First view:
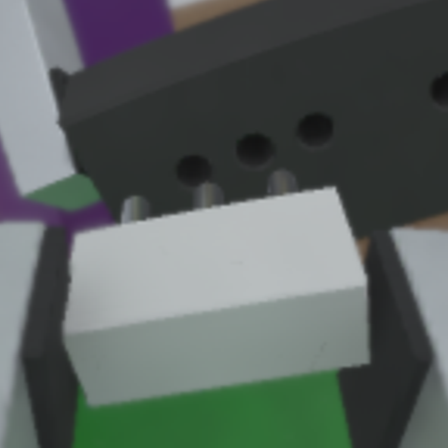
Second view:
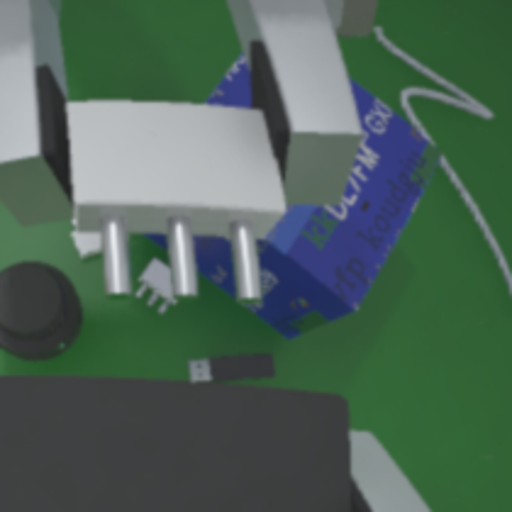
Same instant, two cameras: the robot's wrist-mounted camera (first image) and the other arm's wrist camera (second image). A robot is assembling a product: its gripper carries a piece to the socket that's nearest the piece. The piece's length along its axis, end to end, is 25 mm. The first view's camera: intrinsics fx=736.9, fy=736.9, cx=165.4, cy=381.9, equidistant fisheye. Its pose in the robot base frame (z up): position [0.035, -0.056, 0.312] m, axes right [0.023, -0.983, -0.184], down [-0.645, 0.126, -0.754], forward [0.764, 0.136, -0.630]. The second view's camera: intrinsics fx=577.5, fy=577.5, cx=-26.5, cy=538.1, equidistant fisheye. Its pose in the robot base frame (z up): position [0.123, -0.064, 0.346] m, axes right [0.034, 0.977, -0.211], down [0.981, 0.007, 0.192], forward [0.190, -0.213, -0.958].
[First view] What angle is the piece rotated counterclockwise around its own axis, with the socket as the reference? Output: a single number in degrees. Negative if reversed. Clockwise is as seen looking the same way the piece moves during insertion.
-10.2
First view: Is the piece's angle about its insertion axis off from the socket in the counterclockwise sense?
No.
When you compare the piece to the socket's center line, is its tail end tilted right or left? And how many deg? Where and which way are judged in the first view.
0.1° left
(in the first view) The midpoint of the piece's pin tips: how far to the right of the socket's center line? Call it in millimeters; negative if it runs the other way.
-6.0
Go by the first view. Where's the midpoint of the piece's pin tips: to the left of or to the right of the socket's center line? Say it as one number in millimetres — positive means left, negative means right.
6.0
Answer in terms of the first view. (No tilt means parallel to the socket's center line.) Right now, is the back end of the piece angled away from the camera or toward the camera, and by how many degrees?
Toward the camera, 2.4 degrees
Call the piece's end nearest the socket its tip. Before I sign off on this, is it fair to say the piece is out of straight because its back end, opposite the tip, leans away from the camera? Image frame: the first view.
No
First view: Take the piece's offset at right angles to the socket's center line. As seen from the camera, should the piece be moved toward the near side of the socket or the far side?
far
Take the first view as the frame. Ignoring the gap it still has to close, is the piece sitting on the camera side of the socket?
Yes
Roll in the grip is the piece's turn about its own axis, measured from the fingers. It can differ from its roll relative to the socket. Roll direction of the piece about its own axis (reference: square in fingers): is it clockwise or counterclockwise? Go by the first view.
Counterclockwise
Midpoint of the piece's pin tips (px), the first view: [208, 195]
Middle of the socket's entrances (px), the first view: [254, 152]
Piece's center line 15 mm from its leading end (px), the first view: [214, 275]
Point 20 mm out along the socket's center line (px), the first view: [273, 247]
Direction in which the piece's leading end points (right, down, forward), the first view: [0.01, -0.70, 0.72]
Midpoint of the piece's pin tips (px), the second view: [185, 297]
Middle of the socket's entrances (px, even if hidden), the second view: [139, 399]
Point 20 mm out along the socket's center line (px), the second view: [130, 243]
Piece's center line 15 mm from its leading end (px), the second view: [174, 186]
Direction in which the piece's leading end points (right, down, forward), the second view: [0.02, 0.99, 0.12]
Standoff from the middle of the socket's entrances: 12.0 mm
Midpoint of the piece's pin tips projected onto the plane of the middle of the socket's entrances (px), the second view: [191, 396]
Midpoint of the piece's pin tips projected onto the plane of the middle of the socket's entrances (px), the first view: [204, 143]
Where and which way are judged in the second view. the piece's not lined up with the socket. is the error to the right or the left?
to the right
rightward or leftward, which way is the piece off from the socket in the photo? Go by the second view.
rightward
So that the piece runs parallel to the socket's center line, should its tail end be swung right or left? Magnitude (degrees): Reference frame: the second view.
0.4° left
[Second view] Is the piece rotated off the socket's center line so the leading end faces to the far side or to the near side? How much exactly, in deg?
2.3° to the far side
